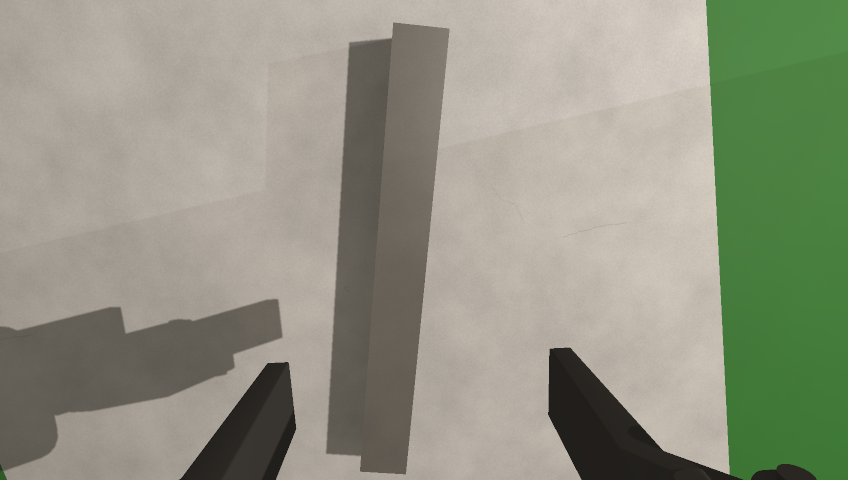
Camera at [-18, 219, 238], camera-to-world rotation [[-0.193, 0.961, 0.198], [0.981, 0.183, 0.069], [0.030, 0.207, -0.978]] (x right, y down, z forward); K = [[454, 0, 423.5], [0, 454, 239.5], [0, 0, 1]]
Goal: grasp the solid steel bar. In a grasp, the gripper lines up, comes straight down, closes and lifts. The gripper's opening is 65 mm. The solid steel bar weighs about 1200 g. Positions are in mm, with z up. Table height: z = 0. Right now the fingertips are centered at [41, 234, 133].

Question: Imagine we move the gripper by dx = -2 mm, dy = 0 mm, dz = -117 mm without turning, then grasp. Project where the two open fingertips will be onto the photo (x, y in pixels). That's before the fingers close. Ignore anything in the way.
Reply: [351, 267] and [480, 261]

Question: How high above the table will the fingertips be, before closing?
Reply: 16 mm

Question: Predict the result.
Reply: It's held firmly, and lifts cleanly.
